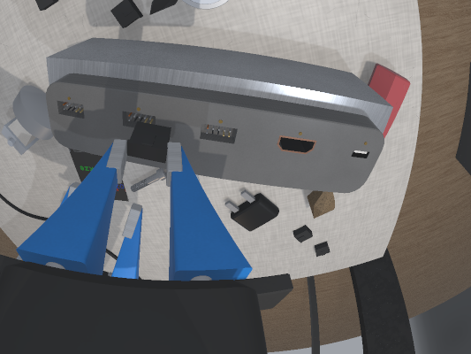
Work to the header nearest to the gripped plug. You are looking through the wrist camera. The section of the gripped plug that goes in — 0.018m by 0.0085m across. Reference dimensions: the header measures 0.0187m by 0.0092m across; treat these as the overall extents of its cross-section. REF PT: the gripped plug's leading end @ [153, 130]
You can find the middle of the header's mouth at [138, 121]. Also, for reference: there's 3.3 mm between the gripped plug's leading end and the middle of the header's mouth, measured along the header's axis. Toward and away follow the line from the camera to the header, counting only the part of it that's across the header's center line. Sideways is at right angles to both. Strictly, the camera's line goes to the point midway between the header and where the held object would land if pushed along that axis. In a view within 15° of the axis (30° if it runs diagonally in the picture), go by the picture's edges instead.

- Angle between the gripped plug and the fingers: 11°
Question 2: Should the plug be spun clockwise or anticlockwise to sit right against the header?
anticlockwise
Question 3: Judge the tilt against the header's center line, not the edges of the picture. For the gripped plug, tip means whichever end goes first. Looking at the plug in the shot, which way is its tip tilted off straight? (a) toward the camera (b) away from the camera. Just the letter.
a
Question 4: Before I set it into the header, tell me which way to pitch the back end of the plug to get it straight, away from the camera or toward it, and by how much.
Toward the camera by 6°
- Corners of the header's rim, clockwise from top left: [122, 111], [155, 116], [154, 131], [122, 125]
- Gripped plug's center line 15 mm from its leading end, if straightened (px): [145, 145]
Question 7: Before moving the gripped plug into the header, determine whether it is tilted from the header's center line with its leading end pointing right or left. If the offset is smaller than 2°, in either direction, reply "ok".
Left
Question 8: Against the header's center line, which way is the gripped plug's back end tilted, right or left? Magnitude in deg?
Right, 7°
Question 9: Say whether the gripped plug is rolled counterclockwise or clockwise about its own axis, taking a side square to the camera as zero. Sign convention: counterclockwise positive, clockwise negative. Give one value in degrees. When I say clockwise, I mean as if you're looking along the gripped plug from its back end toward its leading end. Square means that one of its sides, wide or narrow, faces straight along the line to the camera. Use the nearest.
10
